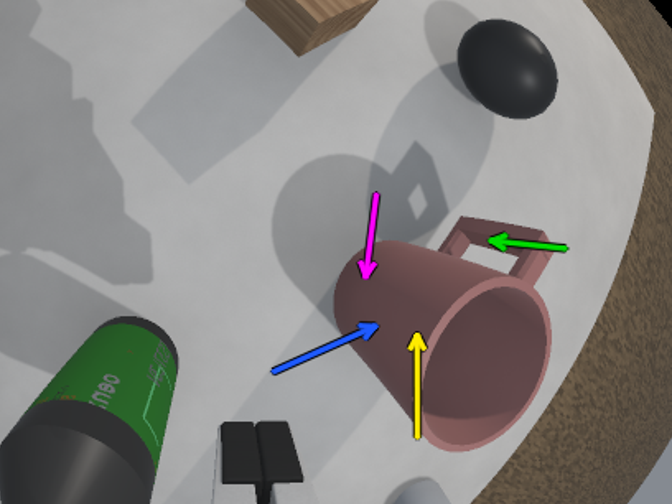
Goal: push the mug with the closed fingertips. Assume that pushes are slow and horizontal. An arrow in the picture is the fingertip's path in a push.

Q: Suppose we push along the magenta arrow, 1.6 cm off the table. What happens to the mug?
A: It slides, and turns counterclockwise by about 15° (seen from above).

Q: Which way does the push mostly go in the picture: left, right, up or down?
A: down

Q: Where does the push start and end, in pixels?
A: From (376, 194) to (365, 276)
